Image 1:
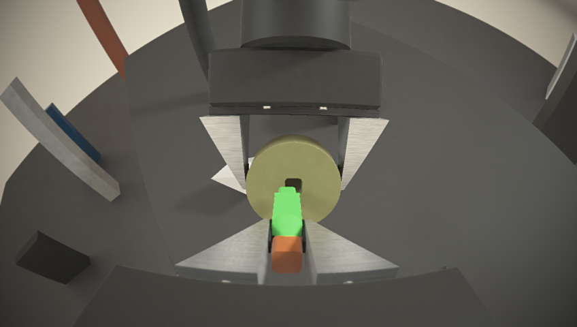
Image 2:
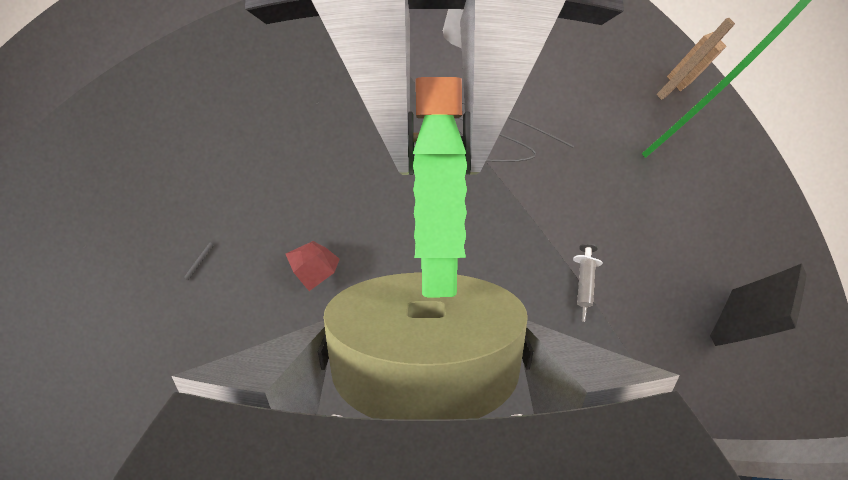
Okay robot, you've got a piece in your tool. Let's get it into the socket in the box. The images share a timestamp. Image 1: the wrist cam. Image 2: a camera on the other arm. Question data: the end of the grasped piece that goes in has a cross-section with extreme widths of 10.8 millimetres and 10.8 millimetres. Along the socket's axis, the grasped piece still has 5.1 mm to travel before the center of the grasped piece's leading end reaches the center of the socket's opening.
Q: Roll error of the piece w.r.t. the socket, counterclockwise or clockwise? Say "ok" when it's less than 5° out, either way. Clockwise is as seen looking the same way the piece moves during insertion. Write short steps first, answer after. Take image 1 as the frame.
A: Across its leading end, its midline runs from (279,193) to (294,194)
Matched to the socket, that would run from (279,193) to (294,194)
So it's rolled about 0°
Answer: ok

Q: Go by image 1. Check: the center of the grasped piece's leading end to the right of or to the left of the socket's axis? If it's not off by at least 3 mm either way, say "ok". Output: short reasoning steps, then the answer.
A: Leading end at (287,194), socket at (293,186)
Gap along the axis ≈ 5.1 mm
Pushed straight in, it lands at (287,190)
Its miss has a component of 6.2 px left
Scale that way ≈ 1.49 px/mm
Offset = 6.2 / 1.49 = 4.2 mm
Answer: Left

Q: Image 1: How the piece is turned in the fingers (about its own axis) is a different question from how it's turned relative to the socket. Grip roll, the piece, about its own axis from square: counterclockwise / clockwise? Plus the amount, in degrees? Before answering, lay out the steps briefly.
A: Across its leading end, its midline runs from (279,193) to (294,194)
Square in the fingers, that would run from (279,193) to (294,194)
So it's rolled about 0°
Answer: 0°

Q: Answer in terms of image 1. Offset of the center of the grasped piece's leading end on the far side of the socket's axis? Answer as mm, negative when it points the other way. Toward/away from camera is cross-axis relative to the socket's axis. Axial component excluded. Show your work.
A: Image 1: leading end at (287,194), socket at (293,186)
Image 2: leading end at (438,290), socket at (426,309)
Let g be the gap along the axis, d the offset away from image 1's camera, and s the offset to the right in image 1
s ≈ -4.2 mm
In image 1 it looks 4.7 mm out along the axis: 0.43 g + 0.9 d + 0.03 s = 4.7
In image 2 it looks 5.9 mm out along the axis: 0.9 g + 0.44 d - 0.01 s = 5.9
Solving: g = 5.1 mm, d = 2.9 mm
Answer: 2.9

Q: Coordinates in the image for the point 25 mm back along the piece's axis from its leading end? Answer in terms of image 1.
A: (286,214)

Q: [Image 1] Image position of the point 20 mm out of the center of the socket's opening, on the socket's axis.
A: (293,201)

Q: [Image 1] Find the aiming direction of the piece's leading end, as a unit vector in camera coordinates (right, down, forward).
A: [0.00, -0.34, 0.94]

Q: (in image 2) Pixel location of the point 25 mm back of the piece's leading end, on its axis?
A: (439,213)

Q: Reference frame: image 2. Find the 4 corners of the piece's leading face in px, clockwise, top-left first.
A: (423,284), (453,284), (456,296), (422,297)

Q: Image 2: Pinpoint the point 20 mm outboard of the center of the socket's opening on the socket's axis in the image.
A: (426,248)

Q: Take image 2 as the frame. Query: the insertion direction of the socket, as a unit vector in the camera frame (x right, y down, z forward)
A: [0.00, 0.97, 0.25]

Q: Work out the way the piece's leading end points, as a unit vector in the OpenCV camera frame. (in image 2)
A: [0.01, 0.97, 0.25]

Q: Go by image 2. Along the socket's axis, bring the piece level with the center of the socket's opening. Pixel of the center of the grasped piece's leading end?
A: (438,305)

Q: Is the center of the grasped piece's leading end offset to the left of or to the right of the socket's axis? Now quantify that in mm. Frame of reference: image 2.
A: Right, 4.0 mm

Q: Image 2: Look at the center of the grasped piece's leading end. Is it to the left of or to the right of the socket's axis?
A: Right
